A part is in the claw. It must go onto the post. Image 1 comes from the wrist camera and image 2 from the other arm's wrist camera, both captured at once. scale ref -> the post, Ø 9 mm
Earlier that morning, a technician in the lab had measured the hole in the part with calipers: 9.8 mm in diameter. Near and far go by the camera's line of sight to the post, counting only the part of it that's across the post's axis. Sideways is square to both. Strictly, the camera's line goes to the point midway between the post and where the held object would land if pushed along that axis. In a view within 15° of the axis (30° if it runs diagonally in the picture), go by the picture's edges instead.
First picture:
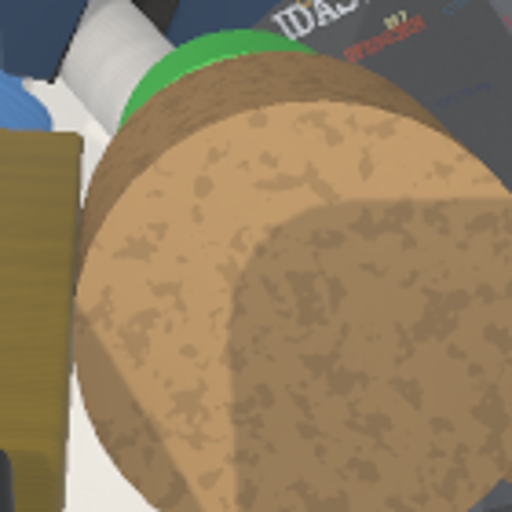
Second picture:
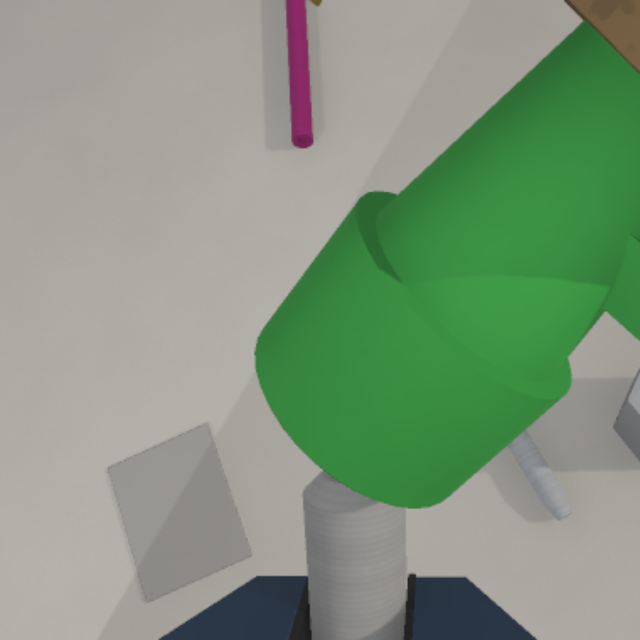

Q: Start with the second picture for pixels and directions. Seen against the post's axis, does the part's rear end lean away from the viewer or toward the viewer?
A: Toward
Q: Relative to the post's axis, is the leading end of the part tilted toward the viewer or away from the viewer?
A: Away
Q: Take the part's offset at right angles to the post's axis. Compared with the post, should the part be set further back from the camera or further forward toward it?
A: Further back
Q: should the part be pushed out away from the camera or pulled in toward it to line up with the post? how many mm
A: pushed out away from the camera, 4 mm
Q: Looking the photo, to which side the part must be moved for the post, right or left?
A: Left
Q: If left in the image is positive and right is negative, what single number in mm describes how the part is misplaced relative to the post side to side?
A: -1 mm
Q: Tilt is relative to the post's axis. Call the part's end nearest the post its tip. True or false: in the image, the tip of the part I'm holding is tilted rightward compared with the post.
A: False
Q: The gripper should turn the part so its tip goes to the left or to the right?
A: So the tip goes to the right.
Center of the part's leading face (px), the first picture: (240, 153)
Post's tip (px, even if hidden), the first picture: (184, 139)
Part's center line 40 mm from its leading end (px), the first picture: (296, 297)
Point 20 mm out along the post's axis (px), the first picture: (328, 300)
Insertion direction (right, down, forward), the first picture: [-0.46, -0.58, 0.67]
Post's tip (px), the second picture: (353, 471)
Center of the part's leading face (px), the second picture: (364, 406)
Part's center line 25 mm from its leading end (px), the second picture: (599, 152)
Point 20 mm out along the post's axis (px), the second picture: (344, 235)
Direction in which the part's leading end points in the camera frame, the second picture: [-0.62, 0.61, 0.49]
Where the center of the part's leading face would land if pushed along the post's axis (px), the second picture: (366, 489)
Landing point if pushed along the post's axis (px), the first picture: (191, 100)
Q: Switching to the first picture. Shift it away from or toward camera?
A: Away
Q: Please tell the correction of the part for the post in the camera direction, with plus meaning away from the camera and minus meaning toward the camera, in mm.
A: +3 mm
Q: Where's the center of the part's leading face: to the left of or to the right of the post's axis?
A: Right
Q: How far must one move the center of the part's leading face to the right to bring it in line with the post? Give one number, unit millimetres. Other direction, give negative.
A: -3
